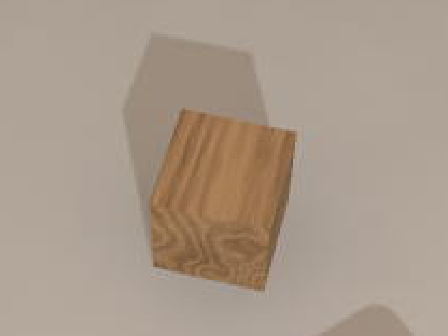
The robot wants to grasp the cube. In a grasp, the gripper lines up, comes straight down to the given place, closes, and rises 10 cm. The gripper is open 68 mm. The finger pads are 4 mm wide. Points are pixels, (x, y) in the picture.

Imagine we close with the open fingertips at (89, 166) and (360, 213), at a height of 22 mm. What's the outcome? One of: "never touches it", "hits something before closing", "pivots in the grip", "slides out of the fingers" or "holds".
holds
